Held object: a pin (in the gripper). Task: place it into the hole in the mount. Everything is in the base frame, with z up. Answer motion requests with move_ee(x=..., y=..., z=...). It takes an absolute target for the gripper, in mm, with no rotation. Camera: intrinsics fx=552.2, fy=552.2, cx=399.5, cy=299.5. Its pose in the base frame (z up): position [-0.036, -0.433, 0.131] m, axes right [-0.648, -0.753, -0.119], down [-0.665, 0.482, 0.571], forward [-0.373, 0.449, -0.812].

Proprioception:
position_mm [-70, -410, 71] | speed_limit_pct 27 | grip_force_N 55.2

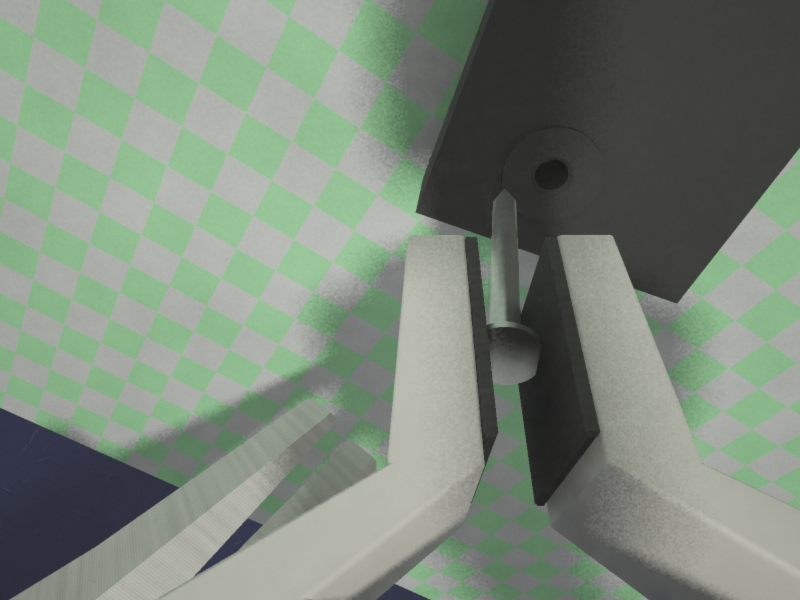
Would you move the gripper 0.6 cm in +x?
move_ee(x=-64, y=-410, z=71)
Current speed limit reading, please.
27%
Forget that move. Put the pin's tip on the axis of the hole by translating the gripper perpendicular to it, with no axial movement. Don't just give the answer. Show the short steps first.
Now at [-70, -410, 71]
Move by [-8, -7, 0]
x: -70 - 8 = -78
y: -410 - 7 = -417
z: 71 + 0 = 71
So: move_ee(x=-78, y=-417, z=71)
